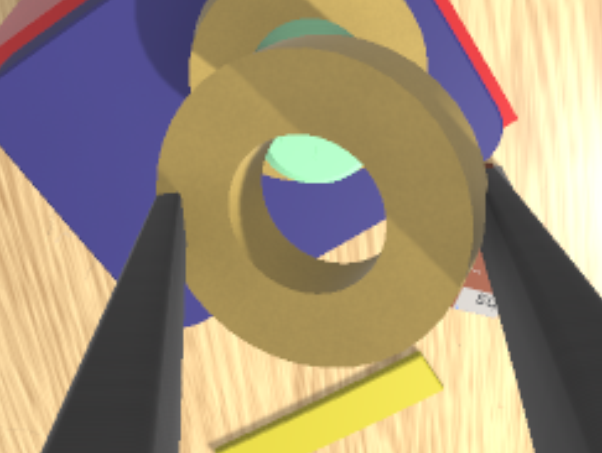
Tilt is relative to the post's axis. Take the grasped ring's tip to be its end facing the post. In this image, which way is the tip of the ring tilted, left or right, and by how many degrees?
Right, 22 degrees

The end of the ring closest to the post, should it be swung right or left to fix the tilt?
It should be swung left.

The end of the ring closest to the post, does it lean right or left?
It leans right.

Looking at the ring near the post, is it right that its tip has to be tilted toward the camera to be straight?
Yes

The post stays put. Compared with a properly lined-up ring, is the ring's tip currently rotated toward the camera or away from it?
The tip is rotated 13° away from the camera.
